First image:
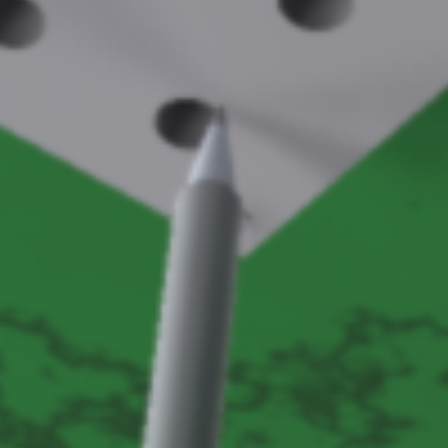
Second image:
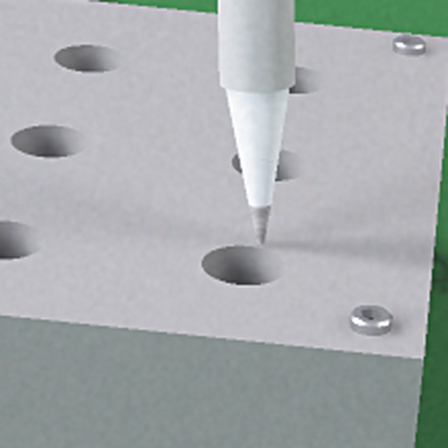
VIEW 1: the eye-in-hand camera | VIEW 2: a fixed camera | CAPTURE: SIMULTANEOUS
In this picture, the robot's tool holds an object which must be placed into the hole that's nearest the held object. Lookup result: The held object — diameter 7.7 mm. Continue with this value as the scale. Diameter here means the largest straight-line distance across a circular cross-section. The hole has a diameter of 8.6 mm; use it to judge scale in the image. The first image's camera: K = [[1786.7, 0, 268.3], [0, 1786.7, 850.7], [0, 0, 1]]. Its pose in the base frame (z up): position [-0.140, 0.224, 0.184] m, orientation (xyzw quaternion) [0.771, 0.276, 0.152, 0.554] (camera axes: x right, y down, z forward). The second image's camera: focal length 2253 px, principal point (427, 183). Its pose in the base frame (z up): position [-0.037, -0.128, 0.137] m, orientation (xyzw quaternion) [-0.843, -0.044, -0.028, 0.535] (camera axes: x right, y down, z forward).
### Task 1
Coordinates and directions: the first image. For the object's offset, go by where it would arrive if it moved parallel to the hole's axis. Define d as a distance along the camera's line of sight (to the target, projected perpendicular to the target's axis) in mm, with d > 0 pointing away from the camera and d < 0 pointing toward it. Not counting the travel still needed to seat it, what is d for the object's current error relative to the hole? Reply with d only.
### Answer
-3.7

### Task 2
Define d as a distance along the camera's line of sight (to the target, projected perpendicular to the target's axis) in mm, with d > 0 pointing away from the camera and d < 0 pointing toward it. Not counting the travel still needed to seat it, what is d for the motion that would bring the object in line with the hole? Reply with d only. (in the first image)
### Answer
3.7

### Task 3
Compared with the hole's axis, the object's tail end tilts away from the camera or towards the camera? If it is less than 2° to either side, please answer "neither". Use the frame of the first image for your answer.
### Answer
towards

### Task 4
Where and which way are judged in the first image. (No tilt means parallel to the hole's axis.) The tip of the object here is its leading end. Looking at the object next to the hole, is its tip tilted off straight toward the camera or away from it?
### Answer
Its tip is tilted off away from the camera.

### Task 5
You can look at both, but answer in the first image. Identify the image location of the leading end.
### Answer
(221, 108)

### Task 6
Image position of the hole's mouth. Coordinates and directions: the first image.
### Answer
(189, 124)

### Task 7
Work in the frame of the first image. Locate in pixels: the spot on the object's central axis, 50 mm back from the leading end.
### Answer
(184, 424)

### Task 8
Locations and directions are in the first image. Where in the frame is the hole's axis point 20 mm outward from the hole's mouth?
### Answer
(174, 262)

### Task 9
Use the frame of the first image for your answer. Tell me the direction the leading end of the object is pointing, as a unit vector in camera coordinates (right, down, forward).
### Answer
[0.06, -0.86, 0.50]

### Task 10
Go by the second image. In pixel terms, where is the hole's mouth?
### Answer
(244, 265)

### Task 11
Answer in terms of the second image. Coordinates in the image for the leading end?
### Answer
(261, 242)

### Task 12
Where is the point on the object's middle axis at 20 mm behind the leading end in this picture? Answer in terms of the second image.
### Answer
(257, 54)

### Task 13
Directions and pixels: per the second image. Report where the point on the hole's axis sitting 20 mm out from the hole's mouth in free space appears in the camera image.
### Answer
(256, 84)

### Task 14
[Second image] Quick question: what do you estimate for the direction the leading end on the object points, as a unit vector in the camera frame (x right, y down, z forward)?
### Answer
[0.00, 0.96, 0.29]

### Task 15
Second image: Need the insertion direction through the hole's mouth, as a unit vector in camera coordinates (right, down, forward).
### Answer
[-0.09, 0.90, 0.43]

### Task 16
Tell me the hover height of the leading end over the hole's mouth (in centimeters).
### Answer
0.02 cm

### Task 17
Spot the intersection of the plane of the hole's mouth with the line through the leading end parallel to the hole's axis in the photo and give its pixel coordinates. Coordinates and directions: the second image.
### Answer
(260, 244)

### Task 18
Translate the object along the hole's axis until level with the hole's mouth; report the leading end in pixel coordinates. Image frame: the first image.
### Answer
(221, 106)

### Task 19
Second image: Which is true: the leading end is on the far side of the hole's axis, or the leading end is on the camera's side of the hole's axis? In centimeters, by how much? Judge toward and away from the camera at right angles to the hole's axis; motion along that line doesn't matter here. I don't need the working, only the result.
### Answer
far side, 0.48 cm

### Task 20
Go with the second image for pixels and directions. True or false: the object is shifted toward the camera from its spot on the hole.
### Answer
False
